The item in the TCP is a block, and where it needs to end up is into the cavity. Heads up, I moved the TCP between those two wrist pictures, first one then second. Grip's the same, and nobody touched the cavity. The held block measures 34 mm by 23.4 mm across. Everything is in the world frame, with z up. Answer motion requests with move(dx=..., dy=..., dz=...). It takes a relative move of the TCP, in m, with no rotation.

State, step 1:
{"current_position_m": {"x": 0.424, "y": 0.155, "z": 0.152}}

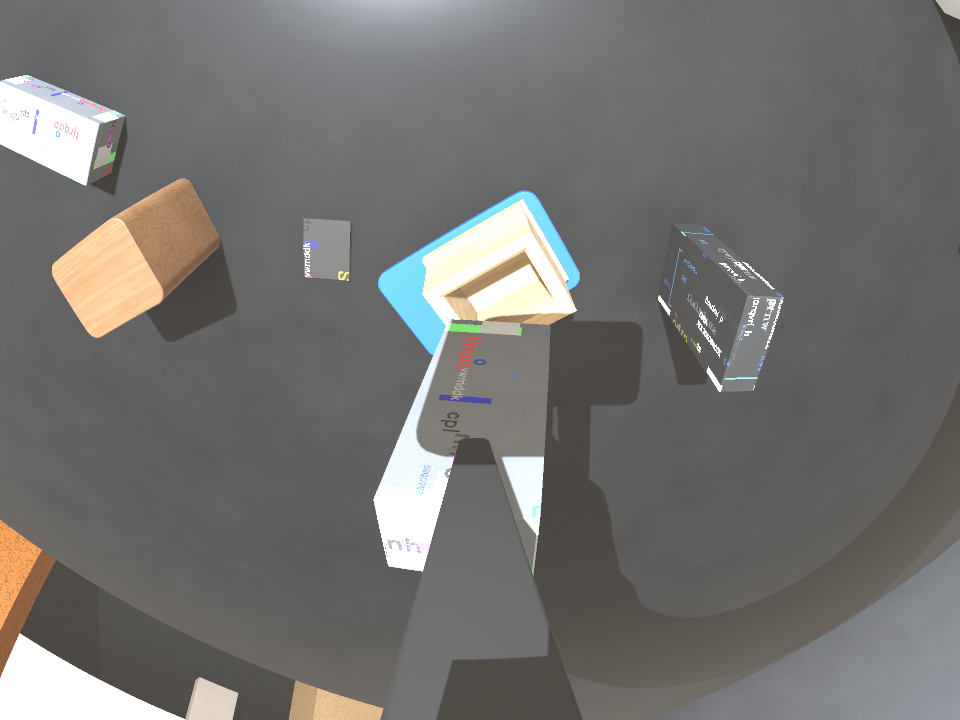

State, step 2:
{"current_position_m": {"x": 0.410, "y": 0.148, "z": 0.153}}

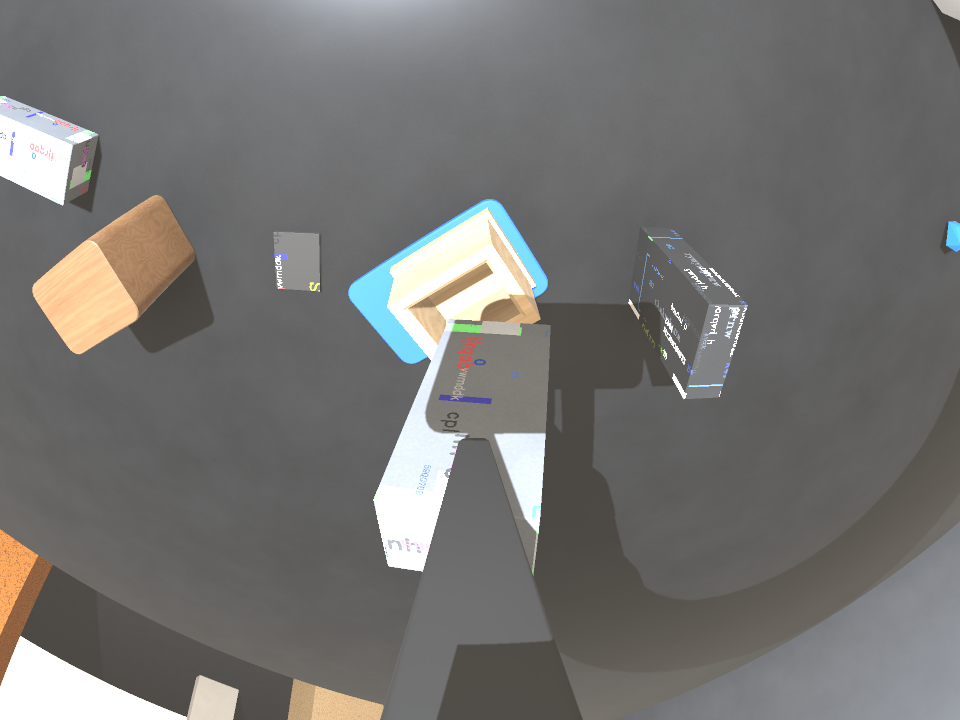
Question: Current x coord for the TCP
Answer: 0.410
